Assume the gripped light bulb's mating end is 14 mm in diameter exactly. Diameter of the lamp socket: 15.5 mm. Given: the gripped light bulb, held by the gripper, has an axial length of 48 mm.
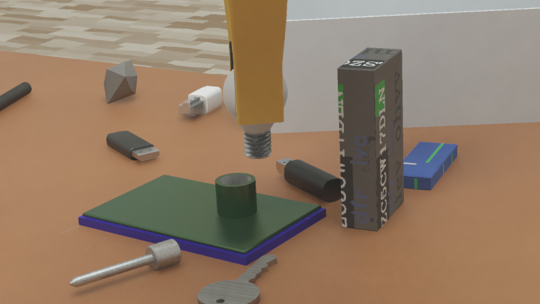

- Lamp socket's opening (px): (235, 179)
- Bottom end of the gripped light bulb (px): (258, 154)
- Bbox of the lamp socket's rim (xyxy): [219, 174, 250, 185]
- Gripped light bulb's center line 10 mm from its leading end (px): (257, 135)
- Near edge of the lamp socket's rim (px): (235, 184)
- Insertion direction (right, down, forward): [0.06, 0.94, 0.33]
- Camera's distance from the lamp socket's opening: 57.6 cm
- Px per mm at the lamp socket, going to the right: 2.0
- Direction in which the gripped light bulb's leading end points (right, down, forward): [0.06, 0.91, 0.42]
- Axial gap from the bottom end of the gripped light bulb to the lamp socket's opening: 12.7 mm
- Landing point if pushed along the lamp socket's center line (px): (259, 178)
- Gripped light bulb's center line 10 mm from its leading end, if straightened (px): (256, 134)
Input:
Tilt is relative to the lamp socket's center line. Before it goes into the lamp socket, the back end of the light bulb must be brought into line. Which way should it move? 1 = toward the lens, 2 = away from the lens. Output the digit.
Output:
2
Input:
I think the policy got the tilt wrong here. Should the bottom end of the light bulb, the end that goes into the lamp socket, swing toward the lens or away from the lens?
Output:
toward
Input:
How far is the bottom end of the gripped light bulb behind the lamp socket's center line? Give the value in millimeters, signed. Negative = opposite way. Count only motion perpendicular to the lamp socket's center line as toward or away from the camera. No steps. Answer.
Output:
0.0
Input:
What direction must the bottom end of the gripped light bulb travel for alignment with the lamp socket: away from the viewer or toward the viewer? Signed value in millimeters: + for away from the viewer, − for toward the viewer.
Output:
0.0
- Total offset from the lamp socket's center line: 12.0 mm
